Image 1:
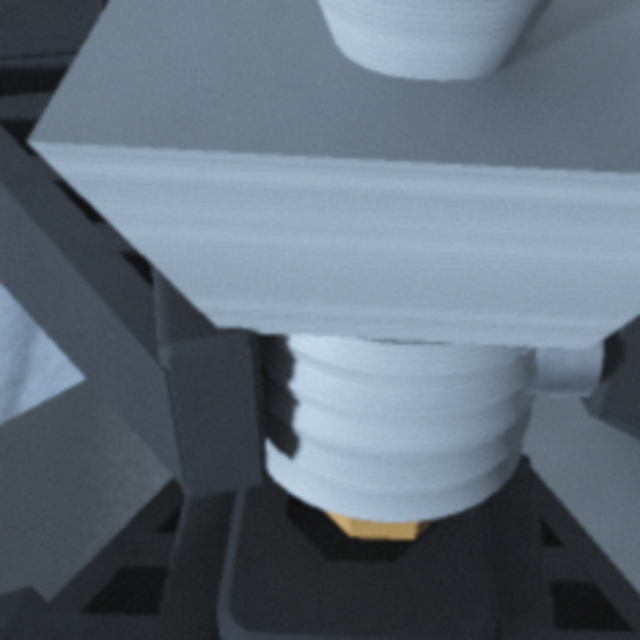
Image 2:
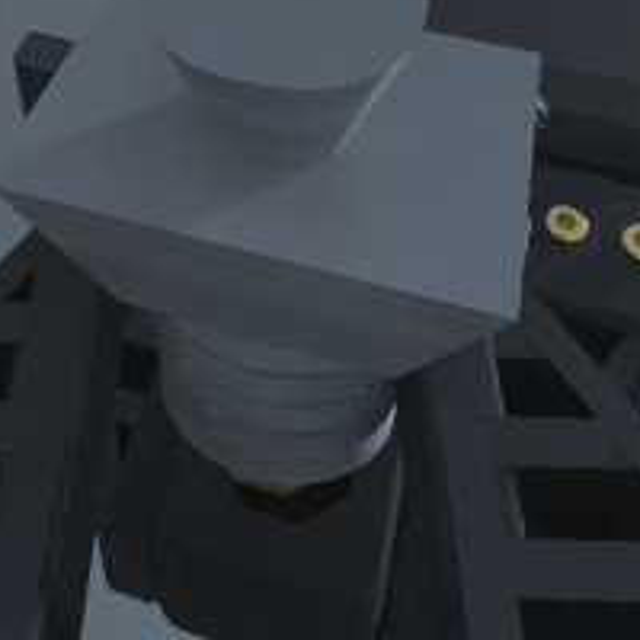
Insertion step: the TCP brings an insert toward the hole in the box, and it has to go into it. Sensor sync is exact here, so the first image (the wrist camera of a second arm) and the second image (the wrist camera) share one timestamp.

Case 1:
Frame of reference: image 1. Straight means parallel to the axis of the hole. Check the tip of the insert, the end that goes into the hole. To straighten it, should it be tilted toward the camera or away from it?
Toward the camera

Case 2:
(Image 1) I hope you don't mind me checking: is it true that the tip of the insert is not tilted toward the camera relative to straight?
Yes

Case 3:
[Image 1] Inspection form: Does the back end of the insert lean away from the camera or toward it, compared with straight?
The back end leans 2° toward the camera.

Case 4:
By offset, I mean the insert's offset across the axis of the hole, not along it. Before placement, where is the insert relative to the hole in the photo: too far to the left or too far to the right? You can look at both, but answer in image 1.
It's too far to the right.
